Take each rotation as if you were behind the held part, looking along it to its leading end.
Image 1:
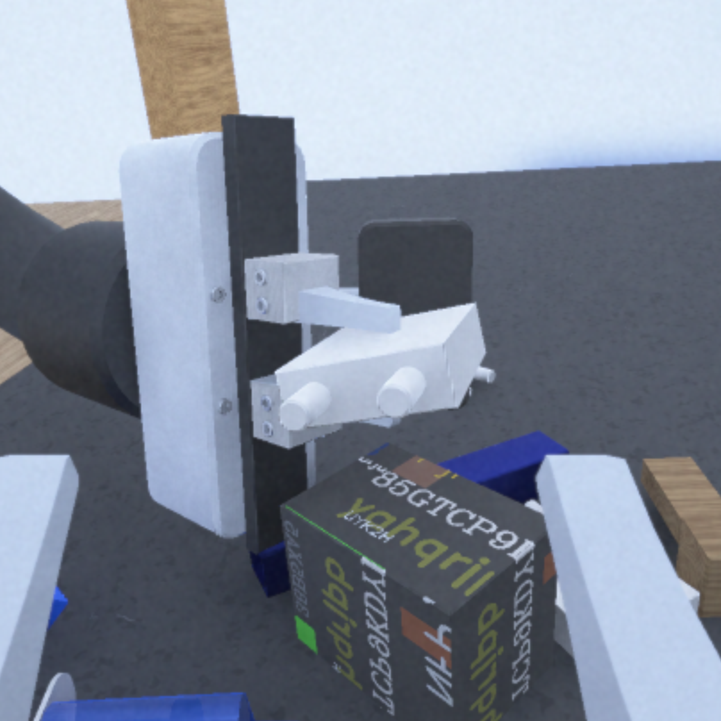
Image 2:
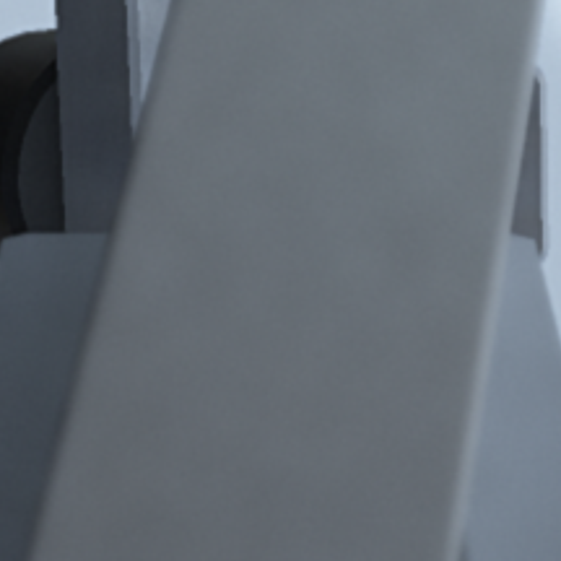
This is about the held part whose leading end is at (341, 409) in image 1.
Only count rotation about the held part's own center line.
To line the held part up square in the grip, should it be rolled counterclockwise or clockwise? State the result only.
counterclockwise
